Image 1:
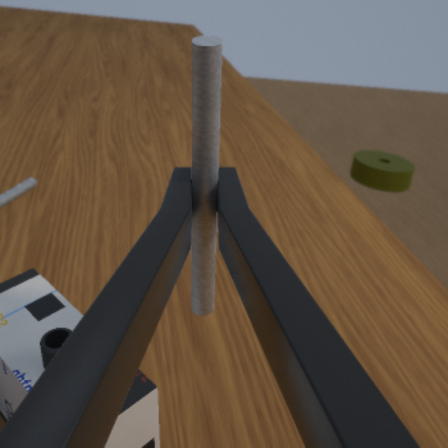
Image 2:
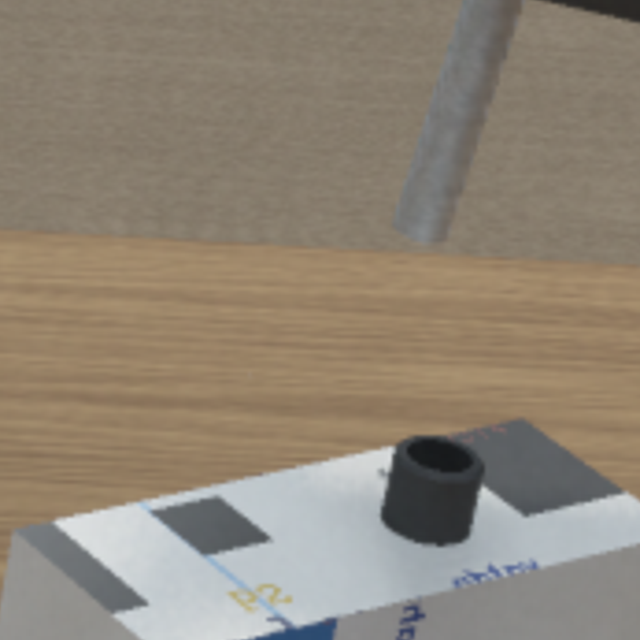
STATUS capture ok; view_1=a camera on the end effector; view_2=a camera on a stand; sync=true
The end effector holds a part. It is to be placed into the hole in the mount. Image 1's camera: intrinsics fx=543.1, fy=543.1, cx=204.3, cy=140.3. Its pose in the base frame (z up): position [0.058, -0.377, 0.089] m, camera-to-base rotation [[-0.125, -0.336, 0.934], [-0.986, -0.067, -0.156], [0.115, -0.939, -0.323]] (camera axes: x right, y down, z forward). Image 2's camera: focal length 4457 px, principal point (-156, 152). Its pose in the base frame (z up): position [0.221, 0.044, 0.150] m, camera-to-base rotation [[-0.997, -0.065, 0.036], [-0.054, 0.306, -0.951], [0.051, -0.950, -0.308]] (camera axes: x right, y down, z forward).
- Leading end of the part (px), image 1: (202, 307)
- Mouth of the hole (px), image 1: (57, 338)
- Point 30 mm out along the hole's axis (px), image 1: (44, 243)
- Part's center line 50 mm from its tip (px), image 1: (205, 145)
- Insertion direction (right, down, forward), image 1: [-0.01, 0.91, 0.42]
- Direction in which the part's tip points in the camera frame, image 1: [-0.01, 0.86, 0.51]
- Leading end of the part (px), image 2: (419, 229)
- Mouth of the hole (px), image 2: (439, 455)
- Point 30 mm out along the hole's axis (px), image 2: (499, 179)
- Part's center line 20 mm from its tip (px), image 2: (474, 60)
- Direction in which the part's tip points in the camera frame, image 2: [-0.23, 0.88, 0.43]
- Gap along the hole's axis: 6.0 mm
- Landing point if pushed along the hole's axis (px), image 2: (409, 280)
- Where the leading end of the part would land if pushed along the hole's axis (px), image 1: (202, 324)
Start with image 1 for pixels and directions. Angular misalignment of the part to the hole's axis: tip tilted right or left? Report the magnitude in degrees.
Right, 1 degree
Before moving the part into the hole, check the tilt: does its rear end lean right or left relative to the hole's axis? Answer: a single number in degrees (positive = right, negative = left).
-1
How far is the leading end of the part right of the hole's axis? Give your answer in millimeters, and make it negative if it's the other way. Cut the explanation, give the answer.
+38.2
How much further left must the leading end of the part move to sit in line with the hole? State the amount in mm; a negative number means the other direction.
+38.2
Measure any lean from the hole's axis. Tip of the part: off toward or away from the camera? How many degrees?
Away, 6°
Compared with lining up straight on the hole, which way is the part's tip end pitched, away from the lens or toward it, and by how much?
Away from the lens, 6°
